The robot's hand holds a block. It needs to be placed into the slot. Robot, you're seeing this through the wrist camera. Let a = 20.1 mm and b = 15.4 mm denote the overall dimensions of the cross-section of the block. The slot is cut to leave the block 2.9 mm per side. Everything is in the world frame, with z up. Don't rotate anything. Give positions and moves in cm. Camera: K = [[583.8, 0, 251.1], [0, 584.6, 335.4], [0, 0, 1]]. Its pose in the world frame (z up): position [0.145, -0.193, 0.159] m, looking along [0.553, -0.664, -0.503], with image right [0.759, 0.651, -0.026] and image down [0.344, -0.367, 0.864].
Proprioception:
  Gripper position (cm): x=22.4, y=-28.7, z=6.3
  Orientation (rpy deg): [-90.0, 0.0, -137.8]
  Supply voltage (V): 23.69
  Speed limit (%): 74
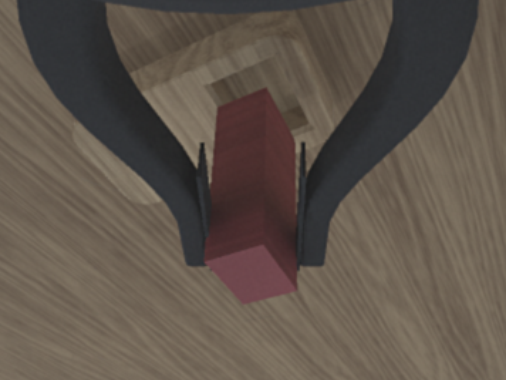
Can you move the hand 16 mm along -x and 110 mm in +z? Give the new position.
x=20.8, y=-28.7, z=17.3
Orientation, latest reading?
[-90.0, 0.0, -137.8]
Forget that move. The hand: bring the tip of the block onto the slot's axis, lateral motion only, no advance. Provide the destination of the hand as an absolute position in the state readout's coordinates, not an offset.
x=22.6, y=-28.8, z=6.3
